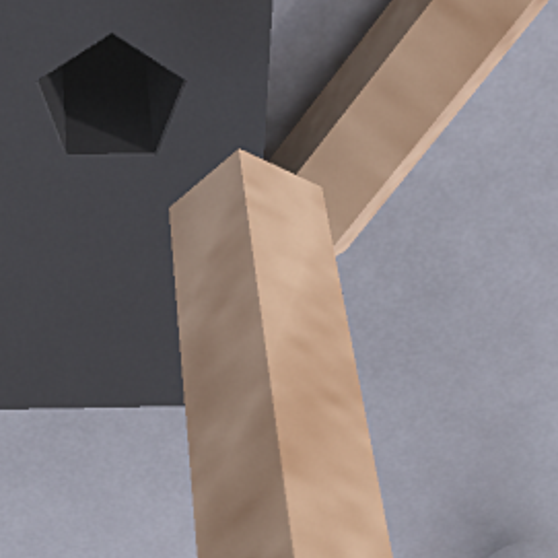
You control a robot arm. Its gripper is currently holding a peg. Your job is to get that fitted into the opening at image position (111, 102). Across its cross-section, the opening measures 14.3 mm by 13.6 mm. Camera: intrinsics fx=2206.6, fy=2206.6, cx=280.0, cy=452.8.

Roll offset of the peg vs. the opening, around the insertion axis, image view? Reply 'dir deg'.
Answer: ccw 9

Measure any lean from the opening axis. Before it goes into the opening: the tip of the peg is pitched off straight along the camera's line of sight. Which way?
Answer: Away from the lens

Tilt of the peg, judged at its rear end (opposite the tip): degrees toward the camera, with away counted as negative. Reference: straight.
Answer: 3°

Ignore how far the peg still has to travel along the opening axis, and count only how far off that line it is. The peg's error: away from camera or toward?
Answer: Away from the camera.

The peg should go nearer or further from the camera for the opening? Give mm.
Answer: Nearer, 0.9 mm.

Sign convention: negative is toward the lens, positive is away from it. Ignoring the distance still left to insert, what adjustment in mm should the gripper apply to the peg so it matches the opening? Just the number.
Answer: -0.9

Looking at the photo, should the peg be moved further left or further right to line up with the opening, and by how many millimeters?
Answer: Further left, 11.6 mm

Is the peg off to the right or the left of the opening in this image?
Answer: The right
